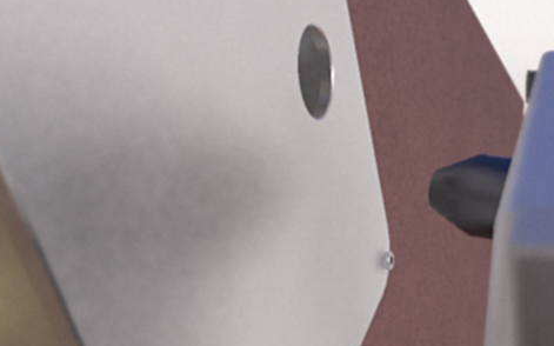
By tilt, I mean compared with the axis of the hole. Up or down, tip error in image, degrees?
Up 8°

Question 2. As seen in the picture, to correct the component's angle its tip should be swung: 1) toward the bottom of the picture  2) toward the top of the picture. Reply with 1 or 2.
1

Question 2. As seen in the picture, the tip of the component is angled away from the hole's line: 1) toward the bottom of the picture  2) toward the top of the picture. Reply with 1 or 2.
2

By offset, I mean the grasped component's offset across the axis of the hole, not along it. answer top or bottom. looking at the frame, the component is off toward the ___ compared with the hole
bottom

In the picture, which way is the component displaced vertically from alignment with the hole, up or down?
Down

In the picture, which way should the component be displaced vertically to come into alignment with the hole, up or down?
Up

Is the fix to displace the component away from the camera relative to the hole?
No

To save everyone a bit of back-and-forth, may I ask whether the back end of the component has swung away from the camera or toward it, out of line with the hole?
Toward

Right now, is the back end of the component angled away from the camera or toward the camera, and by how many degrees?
Toward the camera, 6 degrees
